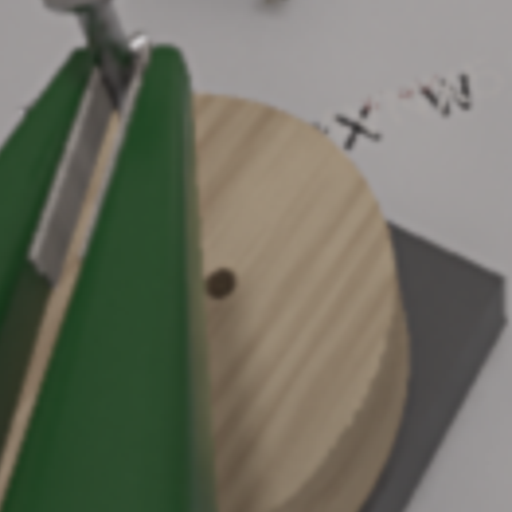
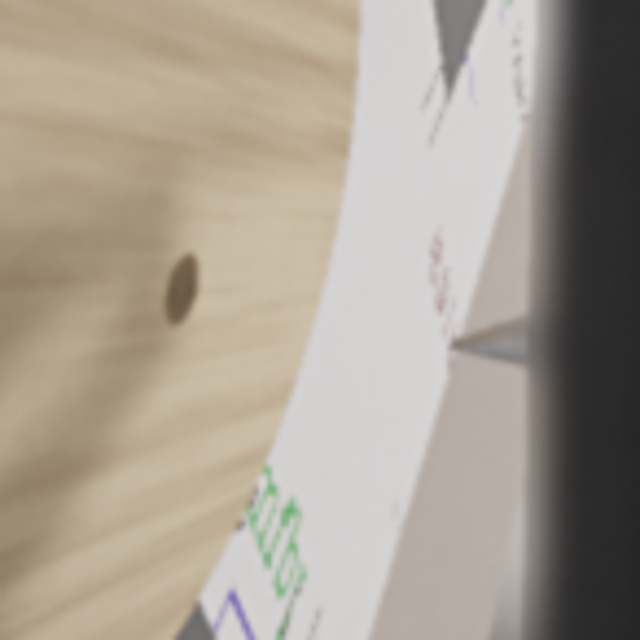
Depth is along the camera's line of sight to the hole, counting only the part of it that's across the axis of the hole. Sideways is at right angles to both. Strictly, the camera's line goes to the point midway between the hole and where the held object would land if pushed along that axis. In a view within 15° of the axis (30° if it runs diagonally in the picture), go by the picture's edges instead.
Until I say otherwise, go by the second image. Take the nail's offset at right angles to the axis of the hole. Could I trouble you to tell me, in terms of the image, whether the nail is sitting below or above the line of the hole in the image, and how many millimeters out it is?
Below, 2 mm

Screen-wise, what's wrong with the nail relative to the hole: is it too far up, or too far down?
It's too far down on the screen.

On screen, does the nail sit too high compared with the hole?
No

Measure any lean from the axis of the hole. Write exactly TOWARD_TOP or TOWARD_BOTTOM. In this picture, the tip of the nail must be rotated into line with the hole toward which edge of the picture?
TOWARD_TOP

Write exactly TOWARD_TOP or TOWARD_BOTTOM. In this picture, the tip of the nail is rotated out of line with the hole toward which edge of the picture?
TOWARD_BOTTOM

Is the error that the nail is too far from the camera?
No

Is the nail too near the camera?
Yes
